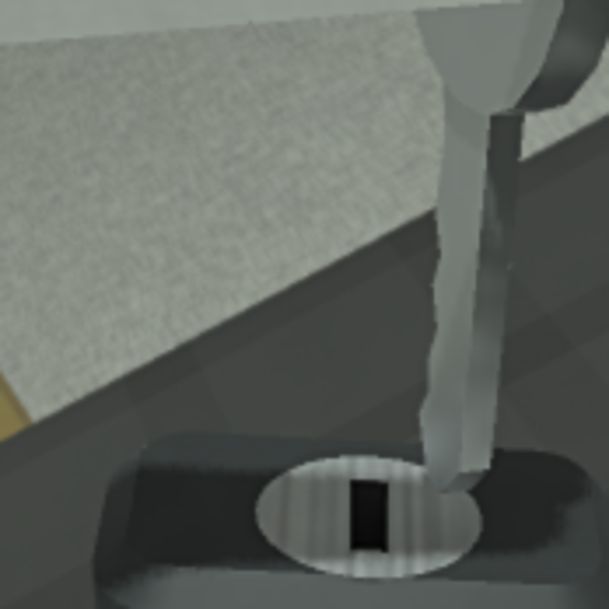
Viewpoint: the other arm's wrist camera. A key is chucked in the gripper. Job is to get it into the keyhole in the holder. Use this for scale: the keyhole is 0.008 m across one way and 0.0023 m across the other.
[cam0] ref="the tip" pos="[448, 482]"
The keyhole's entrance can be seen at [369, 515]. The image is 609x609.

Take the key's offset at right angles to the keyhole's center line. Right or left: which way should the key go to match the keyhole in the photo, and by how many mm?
Left, 4.6 mm

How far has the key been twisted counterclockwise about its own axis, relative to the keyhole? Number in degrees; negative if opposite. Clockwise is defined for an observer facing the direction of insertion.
19

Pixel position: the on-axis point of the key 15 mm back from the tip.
[468, 244]

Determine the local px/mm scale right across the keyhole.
16.6

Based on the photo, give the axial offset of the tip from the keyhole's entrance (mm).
2.4

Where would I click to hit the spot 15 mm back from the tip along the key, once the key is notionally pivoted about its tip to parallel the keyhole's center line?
[468, 244]

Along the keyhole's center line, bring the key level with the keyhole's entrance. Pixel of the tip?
[445, 516]

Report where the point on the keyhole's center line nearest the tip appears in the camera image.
[371, 481]
